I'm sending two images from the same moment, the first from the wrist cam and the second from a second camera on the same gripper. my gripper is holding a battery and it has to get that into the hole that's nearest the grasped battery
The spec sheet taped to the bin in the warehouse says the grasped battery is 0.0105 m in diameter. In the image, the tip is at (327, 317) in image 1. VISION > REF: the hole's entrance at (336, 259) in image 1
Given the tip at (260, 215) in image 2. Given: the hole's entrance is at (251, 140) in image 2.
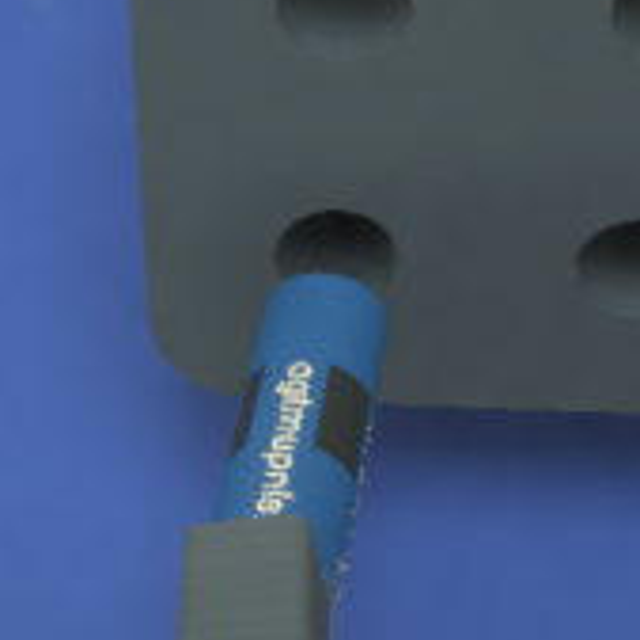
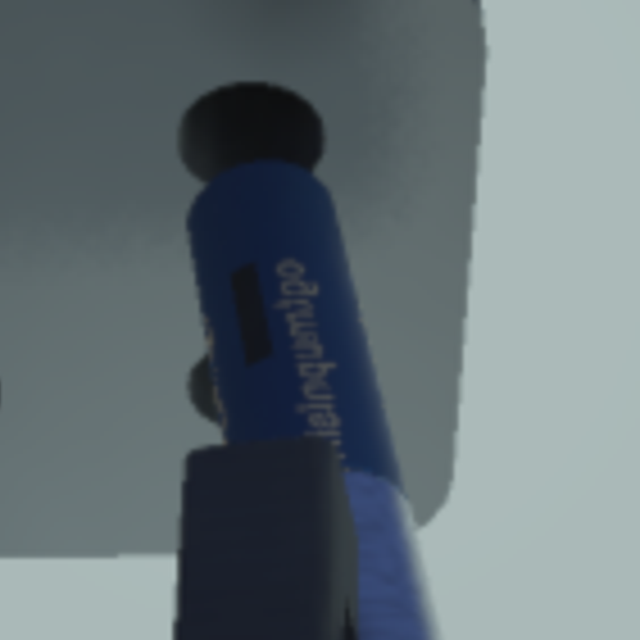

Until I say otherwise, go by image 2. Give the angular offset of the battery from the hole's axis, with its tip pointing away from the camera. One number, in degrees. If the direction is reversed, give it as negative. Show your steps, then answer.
If it were straight, the battery would be seen about 42° from end-on
It's seen about 41° from end-on
Its back end leans 42 - 41 = 1° towards the camera, so its tip points away from the camera
=> 1

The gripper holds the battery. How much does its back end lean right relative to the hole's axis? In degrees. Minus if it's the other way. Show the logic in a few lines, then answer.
Tip at (260, 215)
20 mm back along its center line: (302, 418)
If it were straight, that would be at (263, 425)
The difference has a component of 39.1 px right
At about 15.76 px/mm, that's 39.1 / 15.76 = 2.5 mm
Its back end leans asin(2.5 / 20) = 7° that way, so its tip points left
=> 7

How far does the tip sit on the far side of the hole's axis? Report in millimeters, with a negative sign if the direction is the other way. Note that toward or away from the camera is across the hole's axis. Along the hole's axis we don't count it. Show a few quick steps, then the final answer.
Image 2: tip at (260, 215), hole at (251, 140)
Image 1: tip at (327, 317), hole at (336, 259)
Let g be the gap along the axis, d the offset away from image 2's camera, and s the offset to the right in image 2
s ≈ 0.6 mm
In image 2 it looks 5.3 mm out along the axis: 0.64 g + 0.77 d = 5.3
In image 1 it looks 4.8 mm out along the axis: 0.65 g - 0.76 d = 4.8
Solving: g = 7.8 mm, d = 0.4 mm
=> 0.4
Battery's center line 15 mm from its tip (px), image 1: (298, 448)
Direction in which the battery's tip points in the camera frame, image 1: [0.17, -0.69, 0.71]
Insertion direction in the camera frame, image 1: [0.05, -0.68, 0.73]
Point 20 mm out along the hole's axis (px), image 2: (253, 334)
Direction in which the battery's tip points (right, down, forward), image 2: [-0.14, -0.64, 0.75]
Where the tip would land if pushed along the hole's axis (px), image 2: (258, 144)
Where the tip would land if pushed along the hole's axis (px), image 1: (329, 256)
